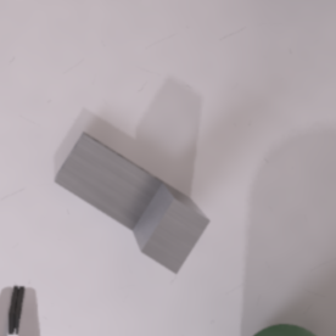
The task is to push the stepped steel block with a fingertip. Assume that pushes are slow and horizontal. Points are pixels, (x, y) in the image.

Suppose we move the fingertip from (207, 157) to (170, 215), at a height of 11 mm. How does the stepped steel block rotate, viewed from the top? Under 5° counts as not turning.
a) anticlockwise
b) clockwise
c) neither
b
